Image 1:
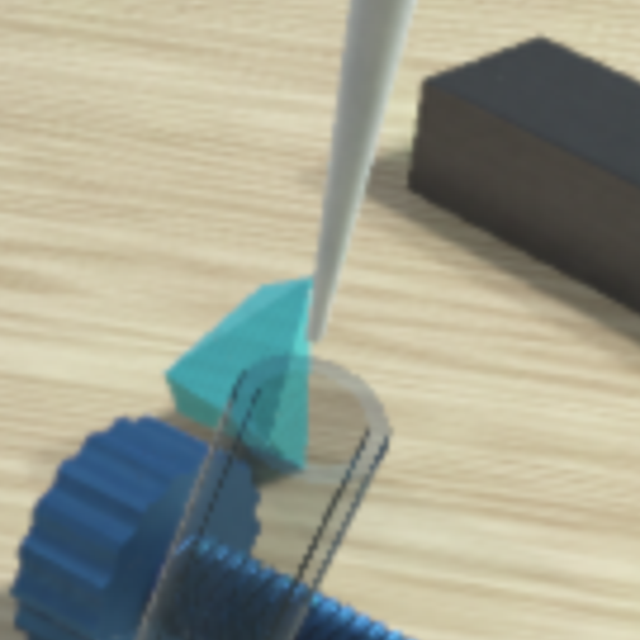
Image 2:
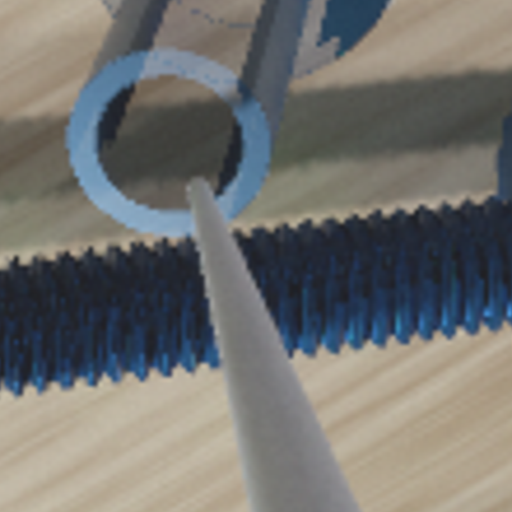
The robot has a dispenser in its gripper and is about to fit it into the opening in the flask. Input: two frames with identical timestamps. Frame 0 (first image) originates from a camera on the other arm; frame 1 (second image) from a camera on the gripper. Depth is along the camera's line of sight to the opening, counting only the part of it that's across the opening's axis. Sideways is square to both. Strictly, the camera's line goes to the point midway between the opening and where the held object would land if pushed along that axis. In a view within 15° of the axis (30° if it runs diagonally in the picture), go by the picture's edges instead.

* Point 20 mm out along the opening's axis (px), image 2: [133, 247]
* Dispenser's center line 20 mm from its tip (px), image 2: [246, 337]
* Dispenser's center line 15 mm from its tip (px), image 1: [346, 178]
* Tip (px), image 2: [197, 187]
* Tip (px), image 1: [314, 338]
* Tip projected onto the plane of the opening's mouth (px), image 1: [289, 395]
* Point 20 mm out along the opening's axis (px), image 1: [380, 259]
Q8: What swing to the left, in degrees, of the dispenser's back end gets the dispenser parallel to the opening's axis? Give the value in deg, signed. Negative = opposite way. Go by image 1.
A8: -11
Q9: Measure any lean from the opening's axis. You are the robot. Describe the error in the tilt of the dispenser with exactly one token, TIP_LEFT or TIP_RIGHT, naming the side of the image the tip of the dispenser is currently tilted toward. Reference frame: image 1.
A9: TIP_RIGHT
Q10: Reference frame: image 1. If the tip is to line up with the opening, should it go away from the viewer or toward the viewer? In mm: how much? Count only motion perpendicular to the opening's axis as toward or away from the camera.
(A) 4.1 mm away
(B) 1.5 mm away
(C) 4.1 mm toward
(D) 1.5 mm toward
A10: D
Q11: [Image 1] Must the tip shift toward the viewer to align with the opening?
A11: Yes
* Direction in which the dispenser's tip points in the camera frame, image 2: [-0.32, -0.51, 0.80]
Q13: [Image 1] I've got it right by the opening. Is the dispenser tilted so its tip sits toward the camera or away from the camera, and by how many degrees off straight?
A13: Tip toward the camera, 15°
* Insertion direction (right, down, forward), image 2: [-0.07, -0.37, 0.93]
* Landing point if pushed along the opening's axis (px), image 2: [209, 150]
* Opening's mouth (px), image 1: [310, 417]
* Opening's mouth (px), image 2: [169, 144]
